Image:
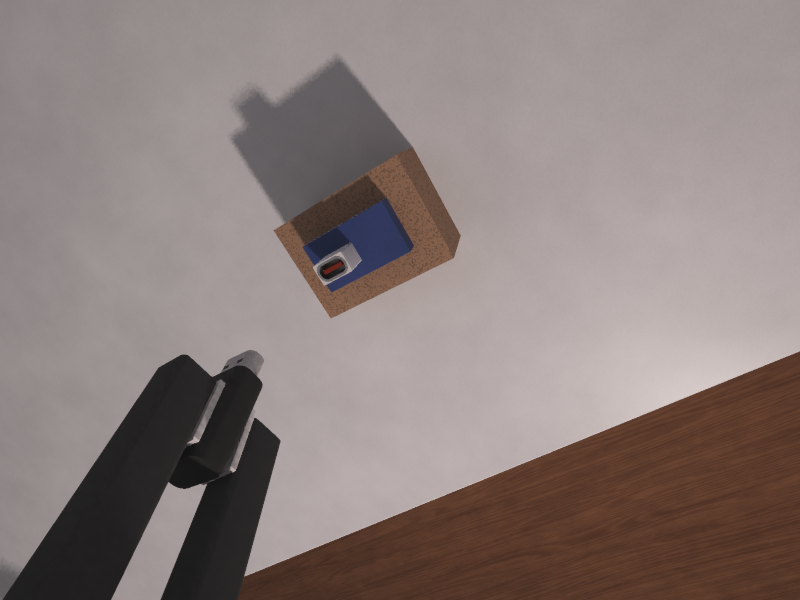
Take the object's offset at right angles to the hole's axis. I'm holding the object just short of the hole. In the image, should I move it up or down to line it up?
up
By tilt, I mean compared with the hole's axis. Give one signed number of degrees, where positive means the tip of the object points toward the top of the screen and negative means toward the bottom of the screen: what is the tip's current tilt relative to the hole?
12
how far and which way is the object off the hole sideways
1.1 mm left
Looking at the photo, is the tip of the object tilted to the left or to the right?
To the left.
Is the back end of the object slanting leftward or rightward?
It slants rightward.
